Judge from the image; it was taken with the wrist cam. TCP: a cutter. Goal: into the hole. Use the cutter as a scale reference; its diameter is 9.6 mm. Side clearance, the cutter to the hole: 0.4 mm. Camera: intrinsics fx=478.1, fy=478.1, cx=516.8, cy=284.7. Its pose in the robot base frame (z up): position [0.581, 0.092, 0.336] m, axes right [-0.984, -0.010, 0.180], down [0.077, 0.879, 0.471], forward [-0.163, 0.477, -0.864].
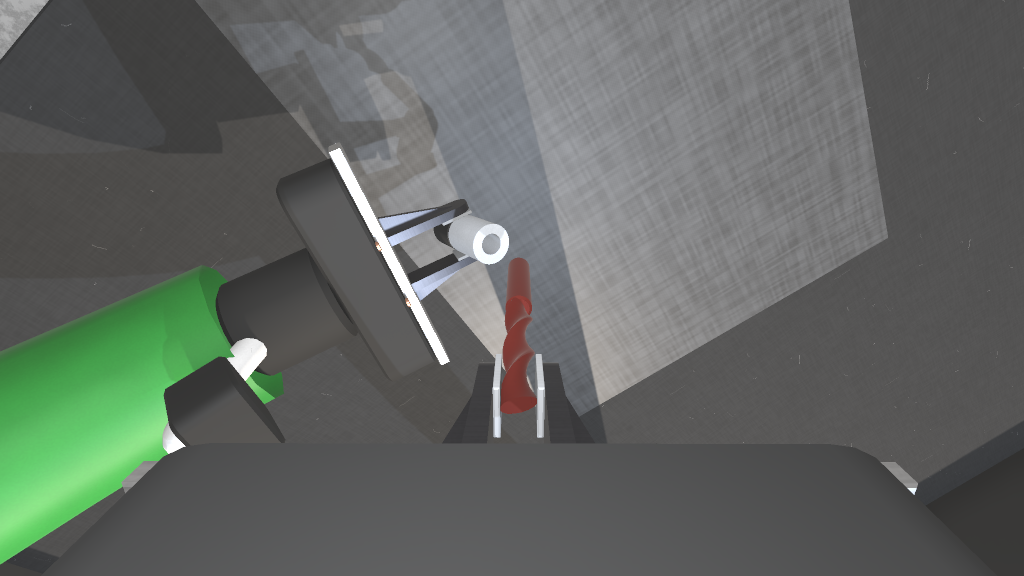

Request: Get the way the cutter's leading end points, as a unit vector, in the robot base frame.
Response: [-0.18, 0.15, -0.97]
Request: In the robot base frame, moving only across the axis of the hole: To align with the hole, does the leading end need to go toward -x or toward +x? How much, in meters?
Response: 0.001 m +x
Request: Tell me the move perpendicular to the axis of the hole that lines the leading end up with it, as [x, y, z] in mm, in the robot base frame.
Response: [0.7, -5.8, -0.7]
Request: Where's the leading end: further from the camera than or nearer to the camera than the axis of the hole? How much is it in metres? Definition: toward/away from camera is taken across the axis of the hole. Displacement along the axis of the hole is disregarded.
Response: 0.003 m further
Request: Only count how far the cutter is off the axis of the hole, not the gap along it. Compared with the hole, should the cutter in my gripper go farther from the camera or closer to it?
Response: It should go closer to the camera.
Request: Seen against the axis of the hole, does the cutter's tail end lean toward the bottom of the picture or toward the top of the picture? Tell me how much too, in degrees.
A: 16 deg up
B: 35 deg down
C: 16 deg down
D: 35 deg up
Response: C
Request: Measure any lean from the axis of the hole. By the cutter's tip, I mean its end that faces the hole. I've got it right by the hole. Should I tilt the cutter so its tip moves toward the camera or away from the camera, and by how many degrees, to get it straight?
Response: Tip toward the camera, 29°
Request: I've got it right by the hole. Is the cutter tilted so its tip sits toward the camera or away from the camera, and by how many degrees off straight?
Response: Tip away from the camera, 29°
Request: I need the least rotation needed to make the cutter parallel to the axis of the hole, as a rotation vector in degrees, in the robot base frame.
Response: [1, -32, -5]
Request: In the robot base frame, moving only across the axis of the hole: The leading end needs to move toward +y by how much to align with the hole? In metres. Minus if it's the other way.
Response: -0.006
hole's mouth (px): [491, 244]
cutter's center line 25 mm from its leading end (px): [518, 286]
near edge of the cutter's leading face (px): [511, 262]
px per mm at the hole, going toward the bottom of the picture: 2.1
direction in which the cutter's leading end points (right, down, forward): [0.00, -0.34, 0.94]
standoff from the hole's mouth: 0.024 m
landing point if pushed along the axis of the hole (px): [493, 255]
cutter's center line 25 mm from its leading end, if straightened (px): [551, 281]
